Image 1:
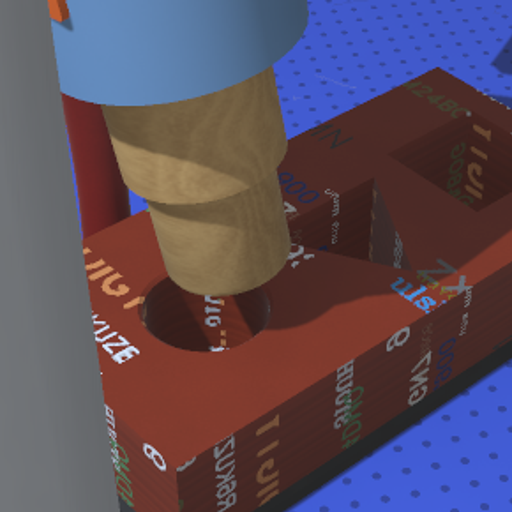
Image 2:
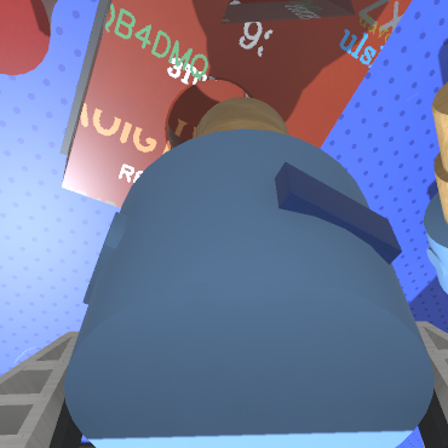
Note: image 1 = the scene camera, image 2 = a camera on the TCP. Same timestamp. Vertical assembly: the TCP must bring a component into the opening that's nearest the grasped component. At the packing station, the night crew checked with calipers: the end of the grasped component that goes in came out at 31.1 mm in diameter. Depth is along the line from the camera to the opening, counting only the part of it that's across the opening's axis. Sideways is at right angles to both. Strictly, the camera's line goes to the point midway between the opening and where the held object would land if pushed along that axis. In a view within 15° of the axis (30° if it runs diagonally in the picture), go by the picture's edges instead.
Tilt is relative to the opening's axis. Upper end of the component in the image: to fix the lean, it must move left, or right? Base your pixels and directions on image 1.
right

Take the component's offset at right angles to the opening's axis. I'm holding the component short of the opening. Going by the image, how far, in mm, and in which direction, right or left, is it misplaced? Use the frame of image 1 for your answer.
6 mm, right

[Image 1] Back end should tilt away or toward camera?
toward

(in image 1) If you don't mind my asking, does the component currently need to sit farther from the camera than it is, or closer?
farther
